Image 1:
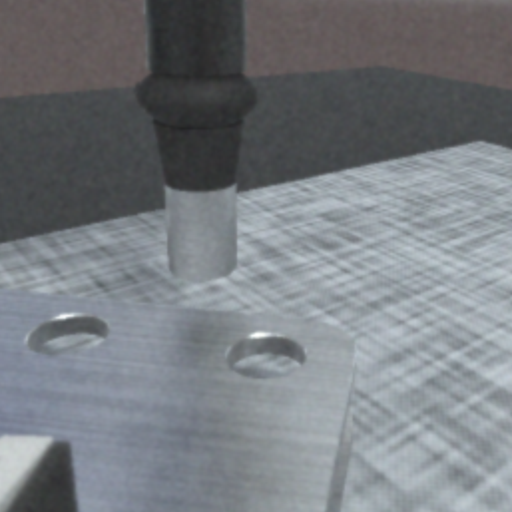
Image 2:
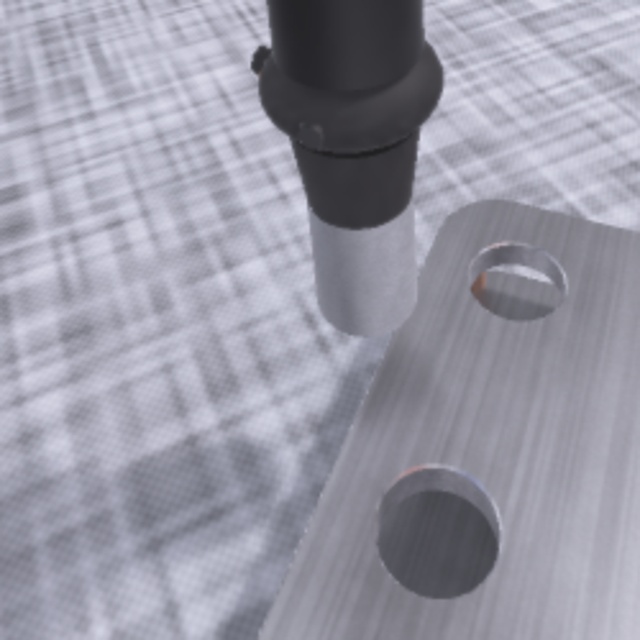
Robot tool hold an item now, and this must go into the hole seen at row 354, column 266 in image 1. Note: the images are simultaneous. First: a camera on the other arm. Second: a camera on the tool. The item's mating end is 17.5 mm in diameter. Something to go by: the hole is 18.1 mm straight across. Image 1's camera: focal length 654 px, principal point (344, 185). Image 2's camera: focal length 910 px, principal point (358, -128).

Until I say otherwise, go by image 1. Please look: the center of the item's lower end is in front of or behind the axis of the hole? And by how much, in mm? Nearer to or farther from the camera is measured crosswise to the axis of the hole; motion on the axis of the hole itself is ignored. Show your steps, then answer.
Image 1: bottom at (203, 267), hole at (266, 354)
Image 2: bottom at (367, 296), hole at (516, 279)
Let g be the gap along the axis, d the offset away from image 1's camera, and s the offset to the right in image 1
s ≈ -14.9 mm
In image 1 it looks 22.3 mm out along the axis: 0.84 g + 0.54 d + 0.03 s = 22.3
In image 2 it looks -25.2 mm across the axis (right is positive): -1.0 d - 0.08 s = -25.2
Solving: g = 10.1 mm, d = 26.4 mm
So: Behind, 26.4 mm
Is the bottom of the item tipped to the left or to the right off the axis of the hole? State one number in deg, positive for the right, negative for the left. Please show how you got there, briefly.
Bottom at (203, 267)
50 mm back along its center line: (197, 73)
If it were straight, that would be at (197, 74)
The difference has a component of 0.0 px to the left
At about 4.33 px/mm, that's 0.0 / 4.33 = 0.0 mm
Its top leans asin(0.0 / 50) = 0° that way
So: 0
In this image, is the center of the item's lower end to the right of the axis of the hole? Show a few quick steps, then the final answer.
Bottom at (203, 267), hole at (266, 354)
Gap along the axis ≈ 10.1 mm
Pushed straight in, it lands at (204, 302)
Its miss has a component of 61.0 px to the left
Scale that way ≈ 4.11 px/mm
Offset = 61.0 / 4.11 = 14.8 mm
So: No
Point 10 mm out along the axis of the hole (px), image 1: (266, 316)
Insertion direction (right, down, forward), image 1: [-0.04, 0.95, 0.31]
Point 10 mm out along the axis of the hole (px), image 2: (517, 238)
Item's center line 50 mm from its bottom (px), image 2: (349, 51)
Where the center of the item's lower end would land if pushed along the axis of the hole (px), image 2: (369, 338)
